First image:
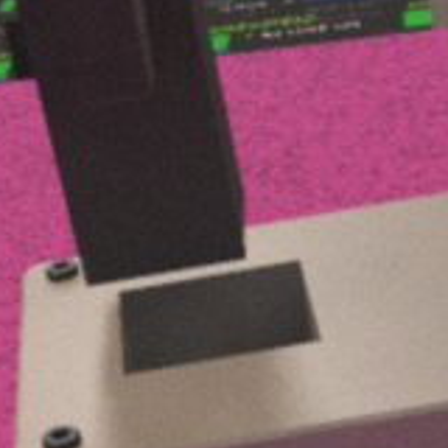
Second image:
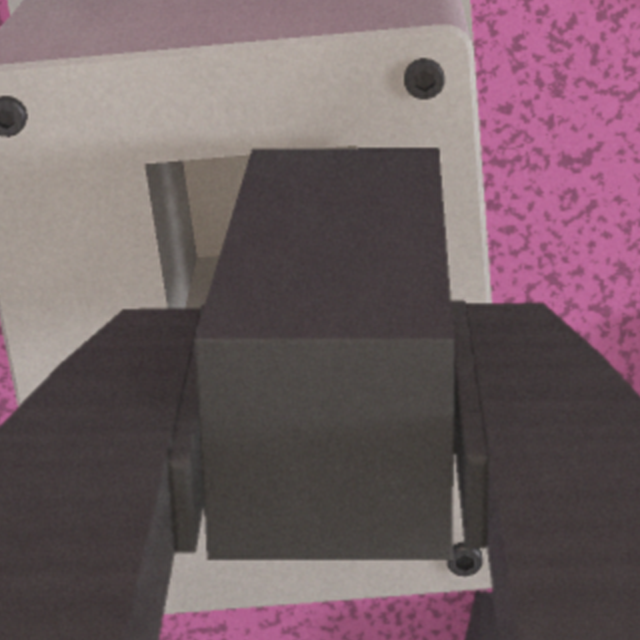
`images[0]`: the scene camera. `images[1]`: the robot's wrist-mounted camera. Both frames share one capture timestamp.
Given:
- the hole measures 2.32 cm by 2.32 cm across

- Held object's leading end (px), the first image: [168, 239]
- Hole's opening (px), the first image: [215, 315]
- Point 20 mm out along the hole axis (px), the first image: [188, 162]
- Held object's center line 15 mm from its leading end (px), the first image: [142, 129]
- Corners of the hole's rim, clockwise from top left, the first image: [118, 291], [299, 259], [321, 341], [123, 375]
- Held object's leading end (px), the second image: [347, 234]
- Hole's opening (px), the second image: [262, 250]
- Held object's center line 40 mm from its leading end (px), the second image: [329, 428]
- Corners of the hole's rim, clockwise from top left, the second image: [144, 163], [356, 145], [376, 333], [174, 350]
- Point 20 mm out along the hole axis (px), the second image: [249, 338]
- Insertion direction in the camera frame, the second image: [0.00, -0.34, 0.94]
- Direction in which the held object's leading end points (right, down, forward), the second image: [0.02, -0.31, 0.95]
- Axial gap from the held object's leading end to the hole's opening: 0.007 m
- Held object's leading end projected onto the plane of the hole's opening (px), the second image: [347, 209]
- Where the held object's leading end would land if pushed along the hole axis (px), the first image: [177, 286]
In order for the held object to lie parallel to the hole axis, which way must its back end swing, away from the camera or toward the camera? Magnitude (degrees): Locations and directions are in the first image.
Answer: Away, 1.3 degrees
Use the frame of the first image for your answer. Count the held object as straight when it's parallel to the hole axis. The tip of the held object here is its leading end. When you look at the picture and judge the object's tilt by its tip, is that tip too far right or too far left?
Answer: The tip is too far right.
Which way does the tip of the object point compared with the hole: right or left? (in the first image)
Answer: Right
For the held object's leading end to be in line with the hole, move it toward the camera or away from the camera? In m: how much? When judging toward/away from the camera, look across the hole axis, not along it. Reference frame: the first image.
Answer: Toward, 0.010 m
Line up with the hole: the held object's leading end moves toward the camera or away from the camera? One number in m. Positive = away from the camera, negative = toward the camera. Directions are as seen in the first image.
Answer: -0.010
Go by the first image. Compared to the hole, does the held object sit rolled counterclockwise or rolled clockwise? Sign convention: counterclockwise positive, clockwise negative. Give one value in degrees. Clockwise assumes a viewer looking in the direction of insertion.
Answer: -4.5
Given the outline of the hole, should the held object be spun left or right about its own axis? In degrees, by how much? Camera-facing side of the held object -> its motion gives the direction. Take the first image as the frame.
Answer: Right, 4.5 degrees
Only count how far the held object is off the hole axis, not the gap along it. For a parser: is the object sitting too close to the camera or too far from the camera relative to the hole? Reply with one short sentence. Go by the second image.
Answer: It is too close to the camera.
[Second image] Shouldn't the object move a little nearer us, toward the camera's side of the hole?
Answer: No
